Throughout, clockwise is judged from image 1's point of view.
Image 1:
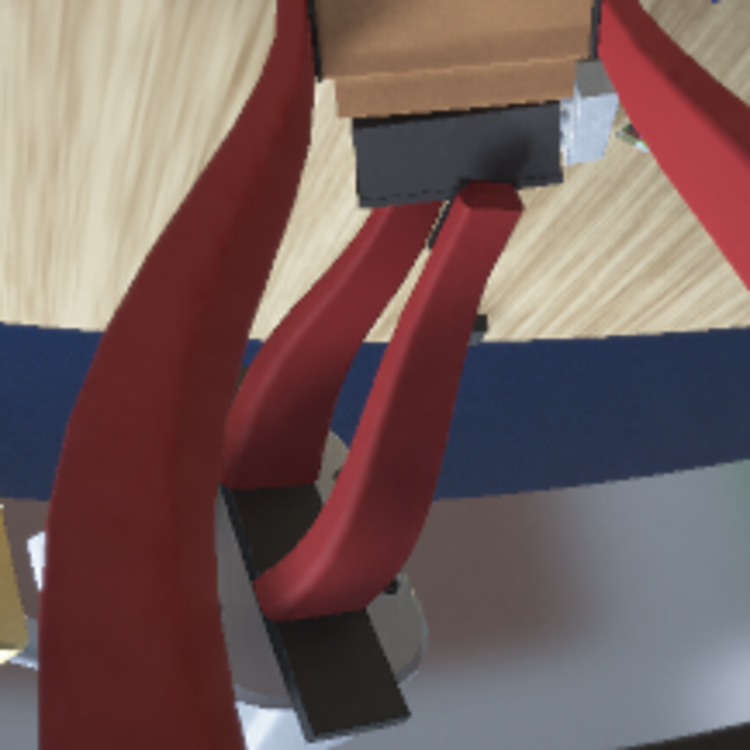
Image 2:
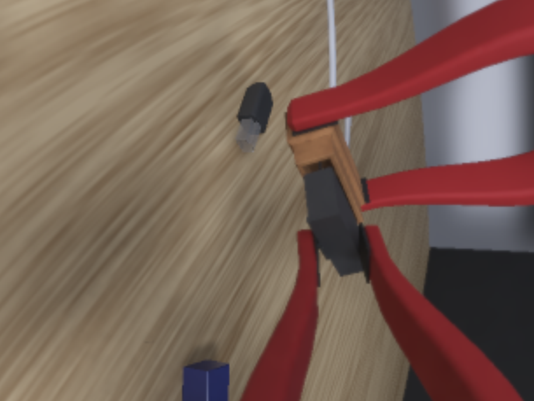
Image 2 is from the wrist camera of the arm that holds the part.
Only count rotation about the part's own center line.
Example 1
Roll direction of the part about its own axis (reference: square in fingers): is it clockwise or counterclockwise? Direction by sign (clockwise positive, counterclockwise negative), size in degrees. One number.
17.7
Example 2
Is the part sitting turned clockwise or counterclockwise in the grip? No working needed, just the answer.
Clockwise
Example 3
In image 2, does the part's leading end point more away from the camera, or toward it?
Away
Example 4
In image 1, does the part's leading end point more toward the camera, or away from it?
Toward
